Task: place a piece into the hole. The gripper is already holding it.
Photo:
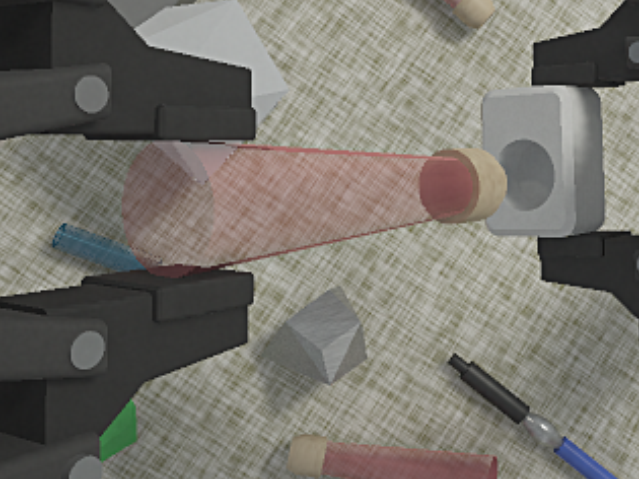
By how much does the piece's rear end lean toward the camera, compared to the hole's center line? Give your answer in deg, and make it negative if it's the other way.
0.1

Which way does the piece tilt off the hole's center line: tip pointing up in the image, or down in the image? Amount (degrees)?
Up, 0.1°

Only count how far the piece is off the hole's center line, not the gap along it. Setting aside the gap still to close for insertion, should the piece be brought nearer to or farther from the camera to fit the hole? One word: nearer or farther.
farther

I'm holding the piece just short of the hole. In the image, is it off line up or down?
down

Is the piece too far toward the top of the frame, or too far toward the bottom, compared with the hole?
Too far toward the bottom
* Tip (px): (485, 183)
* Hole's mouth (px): (523, 175)
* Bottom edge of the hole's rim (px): (526, 211)
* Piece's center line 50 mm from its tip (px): (319, 196)
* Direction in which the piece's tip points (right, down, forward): [0.51, 0.02, 0.86]
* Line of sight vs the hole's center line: 31.9°
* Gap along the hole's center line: 17.1 mm
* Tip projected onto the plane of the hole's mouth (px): (527, 180)
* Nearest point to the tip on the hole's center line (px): (481, 177)
